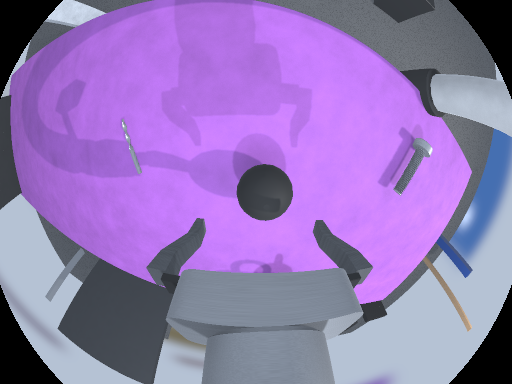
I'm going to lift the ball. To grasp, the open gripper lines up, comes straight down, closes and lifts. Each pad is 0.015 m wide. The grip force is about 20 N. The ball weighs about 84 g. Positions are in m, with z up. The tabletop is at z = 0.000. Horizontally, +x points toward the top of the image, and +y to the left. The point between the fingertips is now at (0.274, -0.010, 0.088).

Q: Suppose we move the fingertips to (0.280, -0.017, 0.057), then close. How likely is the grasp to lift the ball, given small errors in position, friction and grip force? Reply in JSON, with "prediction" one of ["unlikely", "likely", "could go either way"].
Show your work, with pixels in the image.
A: Open fingertips: (217, 202) and (312, 204)
Their height above the table: 0.057 m
Way in: clear.
The fingers overlap it by 0.008 m from their tips.
They meet a corner or a slope.
That's too steep for friction to hold.
Answer: {"prediction": "unlikely"}

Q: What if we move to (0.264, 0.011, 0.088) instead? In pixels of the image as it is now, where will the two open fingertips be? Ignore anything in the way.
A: (186, 232) and (290, 236)

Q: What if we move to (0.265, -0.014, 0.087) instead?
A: (210, 232) and (315, 233)

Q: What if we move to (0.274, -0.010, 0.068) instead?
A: (209, 213) and (308, 214)

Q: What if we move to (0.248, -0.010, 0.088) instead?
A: (209, 245) and (309, 246)

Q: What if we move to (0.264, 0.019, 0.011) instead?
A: (199, 196) and (273, 197)

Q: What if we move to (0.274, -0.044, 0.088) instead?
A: (242, 226) and (345, 224)

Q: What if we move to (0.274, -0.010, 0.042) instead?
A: (214, 200) and (302, 202)

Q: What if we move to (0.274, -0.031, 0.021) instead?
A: (234, 191) and (313, 193)
